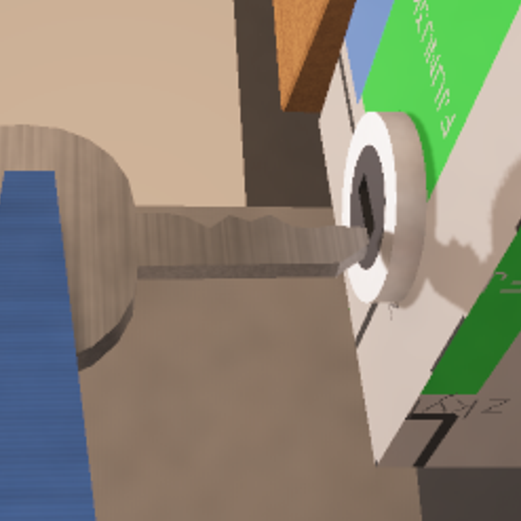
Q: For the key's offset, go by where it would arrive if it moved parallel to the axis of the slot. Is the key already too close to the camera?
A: Yes
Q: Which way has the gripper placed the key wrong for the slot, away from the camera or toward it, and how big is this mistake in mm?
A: Toward the camera, 4.1 mm.
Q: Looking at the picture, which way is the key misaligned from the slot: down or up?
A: Down
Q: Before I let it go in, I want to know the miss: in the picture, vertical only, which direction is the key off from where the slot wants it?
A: Down
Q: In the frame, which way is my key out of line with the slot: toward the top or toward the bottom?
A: bottom
